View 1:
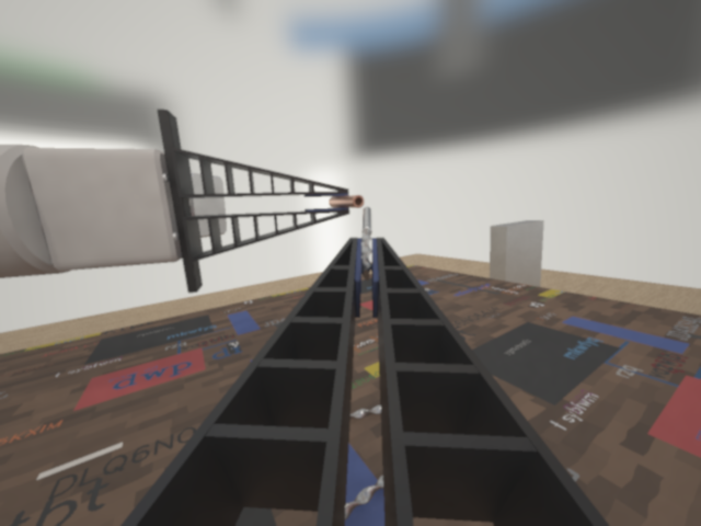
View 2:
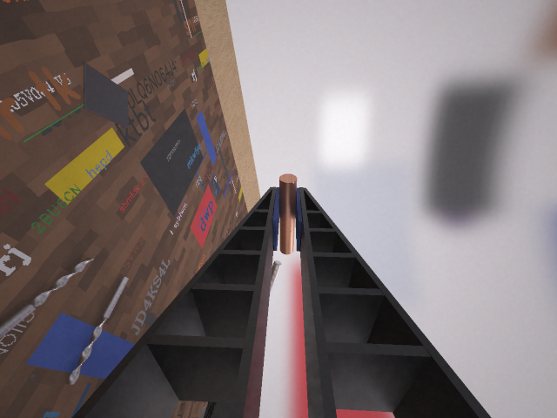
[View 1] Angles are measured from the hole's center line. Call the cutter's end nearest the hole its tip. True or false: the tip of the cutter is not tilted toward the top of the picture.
False
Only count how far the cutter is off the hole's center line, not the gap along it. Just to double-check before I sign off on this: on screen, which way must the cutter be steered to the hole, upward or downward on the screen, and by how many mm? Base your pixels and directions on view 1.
Upward, 5.3 mm
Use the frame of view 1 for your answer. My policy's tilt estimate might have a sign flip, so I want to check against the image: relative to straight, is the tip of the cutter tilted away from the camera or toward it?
The tip is tilted away from the camera.
